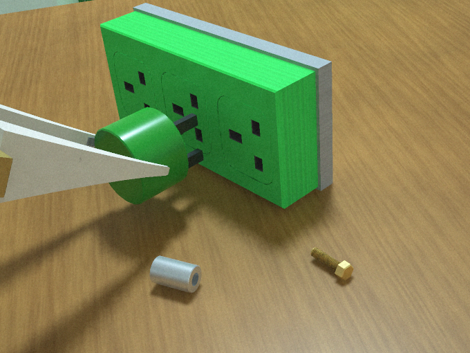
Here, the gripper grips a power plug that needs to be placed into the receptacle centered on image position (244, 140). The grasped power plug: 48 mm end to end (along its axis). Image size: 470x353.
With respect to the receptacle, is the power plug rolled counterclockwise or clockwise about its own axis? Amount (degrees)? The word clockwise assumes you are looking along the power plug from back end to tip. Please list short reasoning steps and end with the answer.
Across its tip, its midline runs from [183, 109] to [191, 153]
Matched to the receptacle, that would run from [184, 109] to [190, 153]
So it's rolled about 2° counterclockwise
Final answer: counterclockwise, 2°
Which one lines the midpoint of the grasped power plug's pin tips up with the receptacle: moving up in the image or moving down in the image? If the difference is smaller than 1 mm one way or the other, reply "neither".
down
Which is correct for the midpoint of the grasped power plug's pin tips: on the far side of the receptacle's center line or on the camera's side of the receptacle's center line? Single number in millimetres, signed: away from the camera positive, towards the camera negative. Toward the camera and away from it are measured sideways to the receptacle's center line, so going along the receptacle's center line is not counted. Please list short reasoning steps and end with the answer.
Tip at [187, 131], receptacle at [244, 140]
Gap along the axis ≈ 12.8 mm
Pushed straight in, it lands at [204, 123]
Its miss has a component of 27.1 px away from the camera
Scale that way ≈ 0.99 px/mm
Offset = 27.1 / 0.99 = 27.4 mm
Final answer: 27.4
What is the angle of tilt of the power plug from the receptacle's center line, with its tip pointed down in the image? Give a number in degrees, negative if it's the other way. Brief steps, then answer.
Tip at [187, 131]
30 mm back along its center line: [145, 153]
If it were straight, that would be at [145, 153]
The difference has a component of 0.0 px up in the image
At about 1.87 px/mm, that's 0.0 / 1.87 = 0.0 mm
Its back end leans asin(0.0 / 30) = 0° that way
Final answer: 0
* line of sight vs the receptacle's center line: 56°
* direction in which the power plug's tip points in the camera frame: [0.73, -0.44, 0.53]
